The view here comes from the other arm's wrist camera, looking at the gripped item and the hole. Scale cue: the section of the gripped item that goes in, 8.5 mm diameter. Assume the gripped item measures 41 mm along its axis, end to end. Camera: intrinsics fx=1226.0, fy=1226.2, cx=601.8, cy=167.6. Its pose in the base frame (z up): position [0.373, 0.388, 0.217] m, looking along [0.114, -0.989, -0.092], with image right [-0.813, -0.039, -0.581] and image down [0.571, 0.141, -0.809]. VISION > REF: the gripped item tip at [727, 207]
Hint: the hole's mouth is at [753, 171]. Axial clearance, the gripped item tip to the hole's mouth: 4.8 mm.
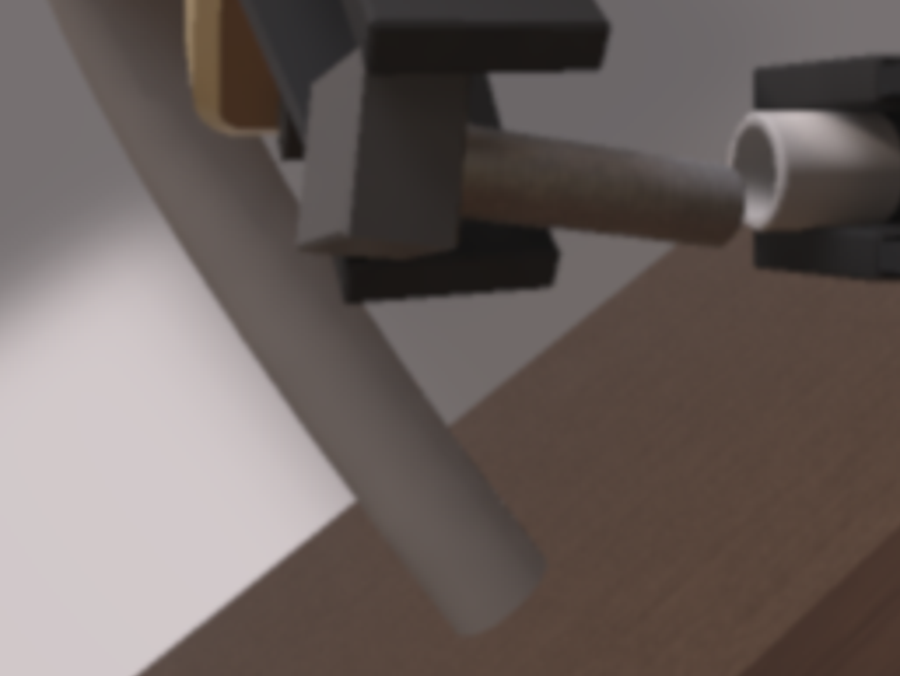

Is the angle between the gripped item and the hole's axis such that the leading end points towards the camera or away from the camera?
Away
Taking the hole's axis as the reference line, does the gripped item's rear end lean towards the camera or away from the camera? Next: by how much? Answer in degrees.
6° towards
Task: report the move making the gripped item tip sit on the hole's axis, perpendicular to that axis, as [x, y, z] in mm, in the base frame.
[-0.5, -3.6, 3.3]
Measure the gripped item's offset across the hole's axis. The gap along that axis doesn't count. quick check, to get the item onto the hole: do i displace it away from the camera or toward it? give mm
away from the camera, 3.3 mm
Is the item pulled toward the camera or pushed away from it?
pulled
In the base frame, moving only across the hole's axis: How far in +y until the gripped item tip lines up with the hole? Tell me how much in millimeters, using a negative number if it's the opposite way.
-3.6
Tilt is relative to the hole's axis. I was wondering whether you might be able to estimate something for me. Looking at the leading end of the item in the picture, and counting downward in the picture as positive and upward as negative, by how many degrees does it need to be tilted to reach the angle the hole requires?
-9°
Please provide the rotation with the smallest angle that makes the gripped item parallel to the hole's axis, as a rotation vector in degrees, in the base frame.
[0, 9, -6]
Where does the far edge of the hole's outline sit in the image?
[732, 173]
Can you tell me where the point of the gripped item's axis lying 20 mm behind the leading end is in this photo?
[548, 182]
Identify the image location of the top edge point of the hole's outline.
[751, 124]
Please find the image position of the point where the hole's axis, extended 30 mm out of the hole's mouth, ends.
[476, 180]
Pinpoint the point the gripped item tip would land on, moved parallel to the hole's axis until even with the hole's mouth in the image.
[770, 205]
